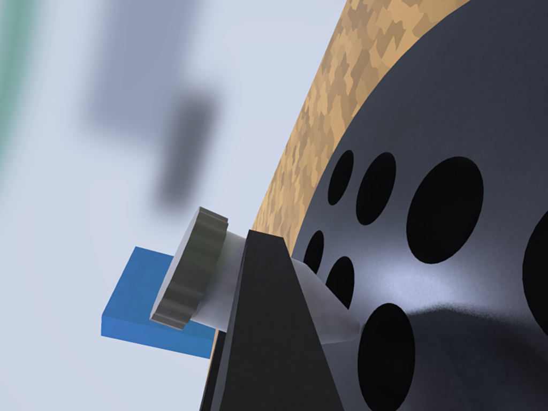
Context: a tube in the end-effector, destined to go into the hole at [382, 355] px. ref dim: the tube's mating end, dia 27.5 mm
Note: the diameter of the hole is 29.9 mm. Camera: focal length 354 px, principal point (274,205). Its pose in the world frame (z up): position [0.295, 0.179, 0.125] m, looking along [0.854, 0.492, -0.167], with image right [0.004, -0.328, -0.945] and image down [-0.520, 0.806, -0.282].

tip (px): (353,329)
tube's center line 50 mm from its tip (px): (213,275)
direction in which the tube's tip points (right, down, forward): [0.88, 0.41, 0.24]
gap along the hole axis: 2.5 mm
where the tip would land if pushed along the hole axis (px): (360,331)

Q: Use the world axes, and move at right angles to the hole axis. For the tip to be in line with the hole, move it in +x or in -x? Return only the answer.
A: -x

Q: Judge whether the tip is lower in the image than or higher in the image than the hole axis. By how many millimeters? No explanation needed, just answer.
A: higher, 5.3 mm

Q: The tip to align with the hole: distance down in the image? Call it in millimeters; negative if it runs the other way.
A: 5.3

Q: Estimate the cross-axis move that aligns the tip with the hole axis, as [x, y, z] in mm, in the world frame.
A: [-14.4, -7.9, 0.0]

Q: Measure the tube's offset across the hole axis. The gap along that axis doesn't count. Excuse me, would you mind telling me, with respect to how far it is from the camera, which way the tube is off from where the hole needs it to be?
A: Too far from the camera

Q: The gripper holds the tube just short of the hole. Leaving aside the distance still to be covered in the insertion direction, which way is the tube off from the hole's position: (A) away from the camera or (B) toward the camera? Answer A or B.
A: A

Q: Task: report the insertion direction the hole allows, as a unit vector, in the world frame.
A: [0.00, 0.00, -1.00]

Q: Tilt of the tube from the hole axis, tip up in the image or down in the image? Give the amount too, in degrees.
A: down, 6°

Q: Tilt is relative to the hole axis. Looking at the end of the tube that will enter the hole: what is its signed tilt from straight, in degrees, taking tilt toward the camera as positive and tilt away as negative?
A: -7°

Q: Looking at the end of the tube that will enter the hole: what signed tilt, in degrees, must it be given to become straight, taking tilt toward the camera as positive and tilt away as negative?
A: 7°
